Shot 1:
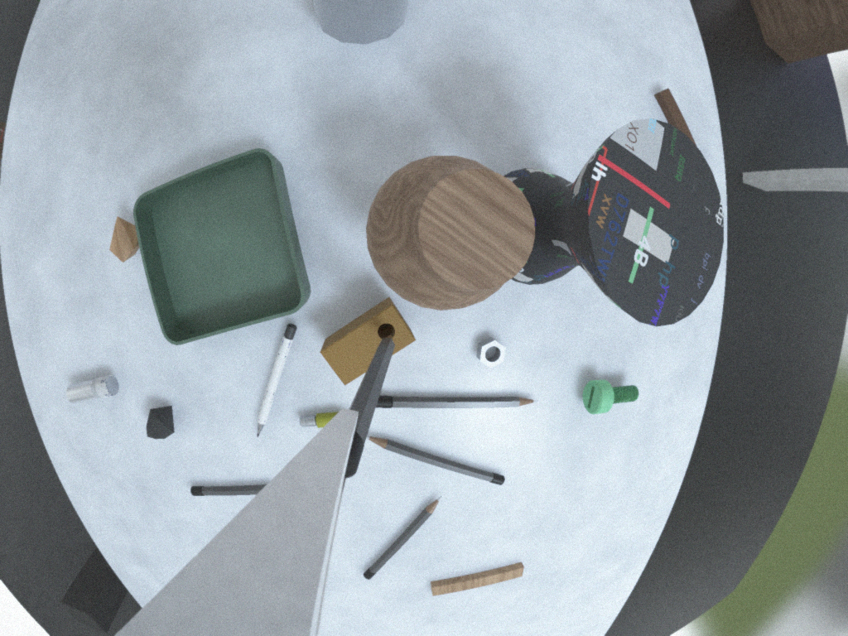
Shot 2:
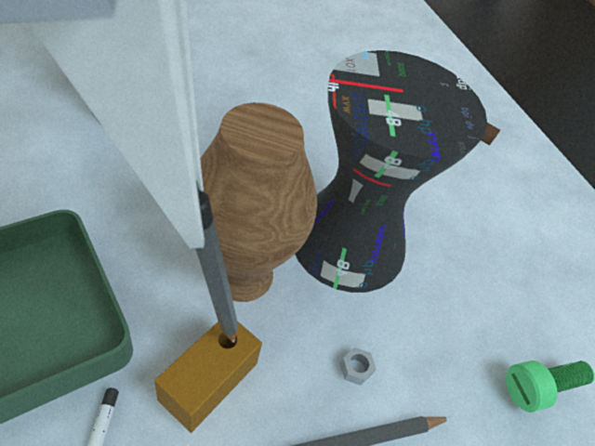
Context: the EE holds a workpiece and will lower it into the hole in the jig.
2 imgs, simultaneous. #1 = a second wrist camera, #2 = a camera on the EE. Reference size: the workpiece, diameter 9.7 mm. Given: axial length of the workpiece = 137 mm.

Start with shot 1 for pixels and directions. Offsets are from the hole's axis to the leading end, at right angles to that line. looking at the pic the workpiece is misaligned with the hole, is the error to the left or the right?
to the right
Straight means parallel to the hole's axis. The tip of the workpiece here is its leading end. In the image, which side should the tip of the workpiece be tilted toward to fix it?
Left
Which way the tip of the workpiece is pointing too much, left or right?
It points too much to the right.
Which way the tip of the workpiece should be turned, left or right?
It should be turned to the left.
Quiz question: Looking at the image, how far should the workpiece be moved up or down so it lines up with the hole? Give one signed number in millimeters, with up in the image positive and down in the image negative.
+2.4 mm
